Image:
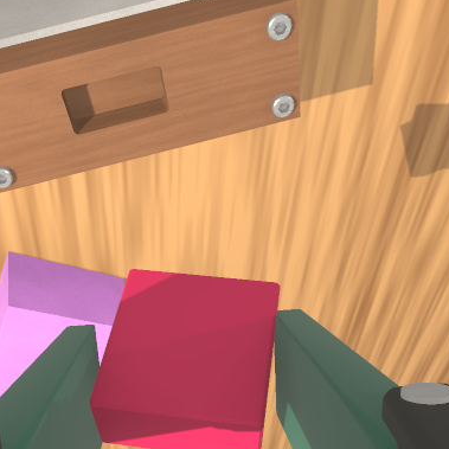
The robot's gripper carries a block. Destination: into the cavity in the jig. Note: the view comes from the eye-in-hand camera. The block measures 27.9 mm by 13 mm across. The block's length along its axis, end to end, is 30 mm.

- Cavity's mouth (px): [116, 101]
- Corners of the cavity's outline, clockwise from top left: [59, 90], [160, 64], [169, 111], [75, 135]
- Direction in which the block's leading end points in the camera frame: [0.16, -0.82, 0.55]

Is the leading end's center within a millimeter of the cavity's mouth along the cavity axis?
No
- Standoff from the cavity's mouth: 89.0 mm
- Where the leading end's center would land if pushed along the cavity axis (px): [142, 81]
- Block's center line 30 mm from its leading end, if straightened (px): [241, 424]

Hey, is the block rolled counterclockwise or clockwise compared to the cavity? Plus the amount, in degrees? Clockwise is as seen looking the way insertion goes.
Clockwise, 7.0 degrees

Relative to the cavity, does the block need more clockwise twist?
No.

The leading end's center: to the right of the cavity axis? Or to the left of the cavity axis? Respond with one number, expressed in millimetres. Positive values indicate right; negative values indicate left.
8.3

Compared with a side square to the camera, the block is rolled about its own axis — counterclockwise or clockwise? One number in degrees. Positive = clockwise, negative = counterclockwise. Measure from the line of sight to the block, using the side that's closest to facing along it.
-9.3

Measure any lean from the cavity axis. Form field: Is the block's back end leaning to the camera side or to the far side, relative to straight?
The back end leans 2.0° to the far side.

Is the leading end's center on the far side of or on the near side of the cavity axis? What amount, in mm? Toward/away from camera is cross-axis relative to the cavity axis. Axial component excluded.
Near side, 3.6 mm

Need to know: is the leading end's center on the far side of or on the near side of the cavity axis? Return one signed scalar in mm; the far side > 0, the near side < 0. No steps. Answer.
-3.6
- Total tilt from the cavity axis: 20.8 degrees
